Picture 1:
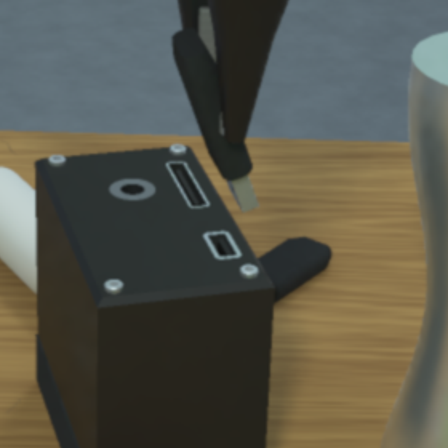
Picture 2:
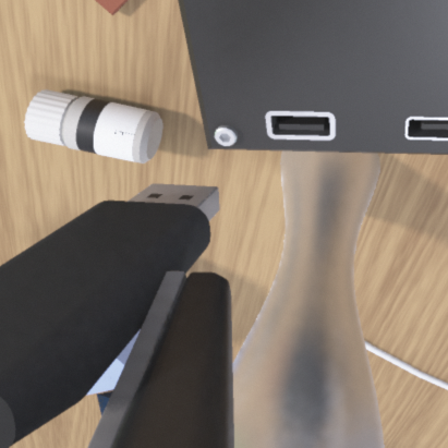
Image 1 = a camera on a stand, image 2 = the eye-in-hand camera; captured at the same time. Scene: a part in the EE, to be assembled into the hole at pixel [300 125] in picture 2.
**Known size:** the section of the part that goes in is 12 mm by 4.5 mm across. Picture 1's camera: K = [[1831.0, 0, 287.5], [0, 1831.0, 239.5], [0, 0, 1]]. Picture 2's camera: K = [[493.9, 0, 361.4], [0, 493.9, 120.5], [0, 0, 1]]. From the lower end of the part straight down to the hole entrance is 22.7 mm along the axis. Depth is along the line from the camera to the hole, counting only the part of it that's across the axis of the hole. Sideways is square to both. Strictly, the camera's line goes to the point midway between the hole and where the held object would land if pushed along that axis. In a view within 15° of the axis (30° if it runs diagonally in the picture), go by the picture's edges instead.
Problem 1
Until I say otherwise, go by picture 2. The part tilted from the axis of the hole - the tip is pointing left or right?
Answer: right
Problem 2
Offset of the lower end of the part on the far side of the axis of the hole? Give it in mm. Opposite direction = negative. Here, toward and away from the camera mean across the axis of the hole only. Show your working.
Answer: Picture 2: tip at (186, 196), hole at (300, 125)
Picture 1: tip at (244, 198), hole at (222, 245)
Let g be the gap along the axis, d the offset away from picture 2's camera, and s the offset to the right in picture 2
s ≈ -15.7 mm
In picture 2 it looks 16.6 mm out along the axis: 0.57 g + 0.81 d + 0.11 s = 16.6
In picture 1 it looks 12.1 mm out along the axis: 0.88 g - 0.04 d + 0.48 s = 12.1
Solving: g = 22.6 mm, d = 6.7 mm
Answer: 6.7
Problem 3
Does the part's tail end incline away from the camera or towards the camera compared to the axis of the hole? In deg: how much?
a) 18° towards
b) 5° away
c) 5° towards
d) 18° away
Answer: a
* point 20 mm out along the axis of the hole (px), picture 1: (224, 178)
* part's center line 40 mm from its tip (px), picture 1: (198, 69)
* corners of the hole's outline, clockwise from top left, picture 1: (207, 235), (224, 233), (237, 255), (219, 257)
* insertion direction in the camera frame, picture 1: [-0.05, 0.88, 0.48]
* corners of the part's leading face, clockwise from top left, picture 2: (152, 182), (219, 186), (220, 210), (154, 206)
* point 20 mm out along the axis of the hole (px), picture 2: (285, 187)
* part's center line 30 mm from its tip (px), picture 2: (75, 292)
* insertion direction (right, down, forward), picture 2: [0.03, -0.55, 0.84]
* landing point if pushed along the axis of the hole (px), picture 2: (221, 124)
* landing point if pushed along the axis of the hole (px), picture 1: (240, 276)
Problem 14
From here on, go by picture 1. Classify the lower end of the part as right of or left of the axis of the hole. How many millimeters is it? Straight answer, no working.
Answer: right, 5.2 mm
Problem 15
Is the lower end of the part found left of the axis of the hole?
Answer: no
